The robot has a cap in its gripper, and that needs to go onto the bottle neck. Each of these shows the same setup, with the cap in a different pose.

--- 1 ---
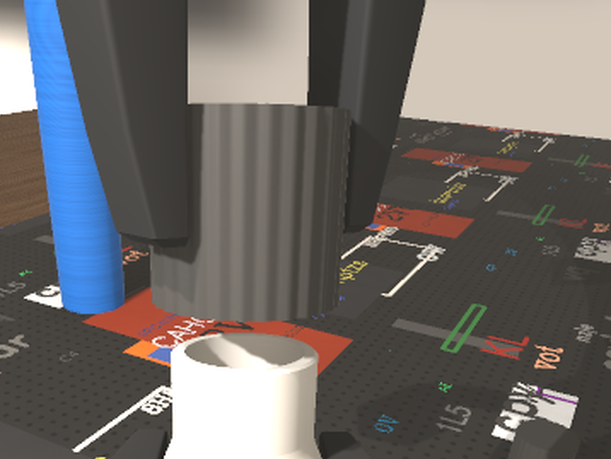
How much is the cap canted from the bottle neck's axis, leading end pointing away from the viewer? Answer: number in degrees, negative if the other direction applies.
0

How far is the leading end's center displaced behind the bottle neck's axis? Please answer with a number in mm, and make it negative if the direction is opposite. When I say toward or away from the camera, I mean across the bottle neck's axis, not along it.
0
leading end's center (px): (245, 300)
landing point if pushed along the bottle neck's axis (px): (244, 350)
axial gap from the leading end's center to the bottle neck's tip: 8 mm

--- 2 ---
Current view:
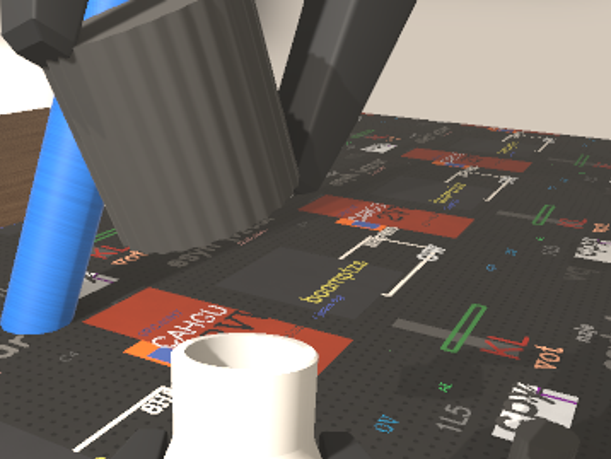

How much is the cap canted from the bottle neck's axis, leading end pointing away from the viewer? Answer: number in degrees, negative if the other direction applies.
18

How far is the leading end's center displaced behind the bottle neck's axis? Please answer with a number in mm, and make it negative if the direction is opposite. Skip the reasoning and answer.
4
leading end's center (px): (207, 204)
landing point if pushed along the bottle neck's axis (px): (208, 344)
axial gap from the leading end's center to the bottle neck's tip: 22 mm

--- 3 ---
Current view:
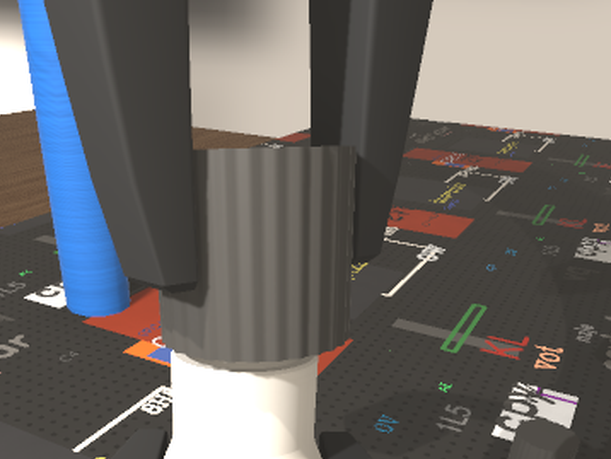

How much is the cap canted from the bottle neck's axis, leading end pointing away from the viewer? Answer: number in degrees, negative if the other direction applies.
0

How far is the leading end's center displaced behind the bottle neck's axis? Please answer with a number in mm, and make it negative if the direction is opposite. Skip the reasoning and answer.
-2
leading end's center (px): (255, 335)
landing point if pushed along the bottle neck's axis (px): (254, 354)
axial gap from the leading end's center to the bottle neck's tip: 3 mm

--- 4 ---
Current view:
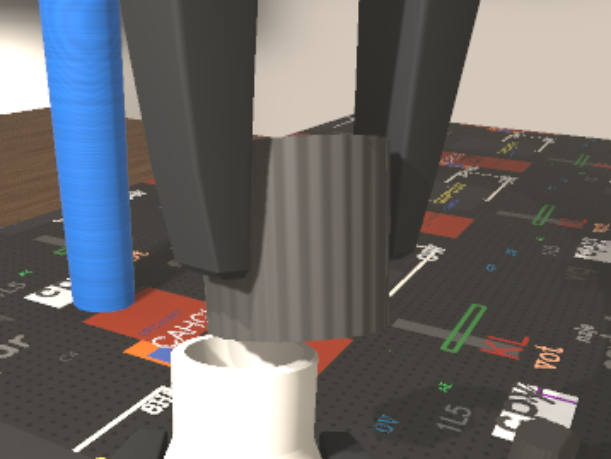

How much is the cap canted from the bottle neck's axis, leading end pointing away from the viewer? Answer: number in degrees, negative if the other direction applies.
-6

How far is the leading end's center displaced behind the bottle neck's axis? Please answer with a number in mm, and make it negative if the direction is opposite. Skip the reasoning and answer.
2
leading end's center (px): (297, 327)
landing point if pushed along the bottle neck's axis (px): (296, 347)
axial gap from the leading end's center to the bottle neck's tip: 3 mm

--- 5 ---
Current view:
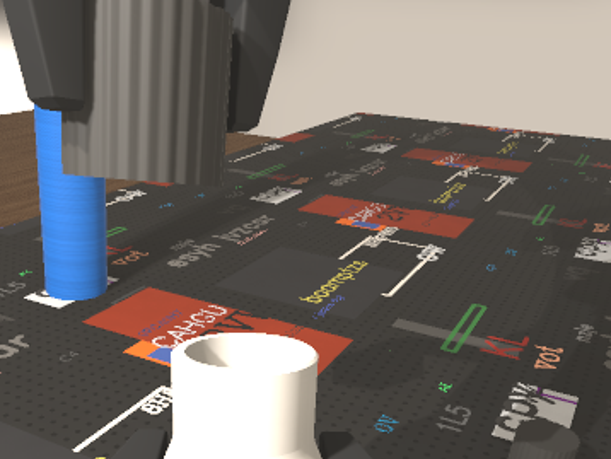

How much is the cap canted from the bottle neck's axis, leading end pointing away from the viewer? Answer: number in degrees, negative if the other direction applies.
-2

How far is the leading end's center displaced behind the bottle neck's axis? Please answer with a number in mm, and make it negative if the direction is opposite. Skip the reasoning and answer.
27
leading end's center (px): (144, 180)
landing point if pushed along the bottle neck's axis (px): (149, 313)
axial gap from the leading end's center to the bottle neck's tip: 25 mm

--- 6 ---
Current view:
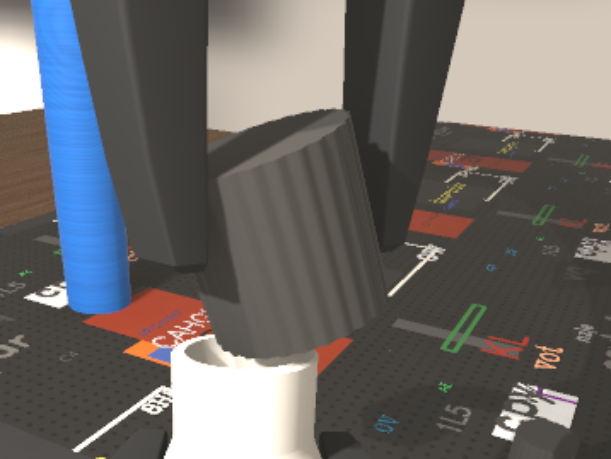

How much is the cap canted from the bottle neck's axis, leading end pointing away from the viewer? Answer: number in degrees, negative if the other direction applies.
12

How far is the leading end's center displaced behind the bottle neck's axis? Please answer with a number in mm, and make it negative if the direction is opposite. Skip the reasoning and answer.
5
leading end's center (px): (299, 311)
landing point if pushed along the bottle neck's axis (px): (298, 343)
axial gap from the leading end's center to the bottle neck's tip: 5 mm
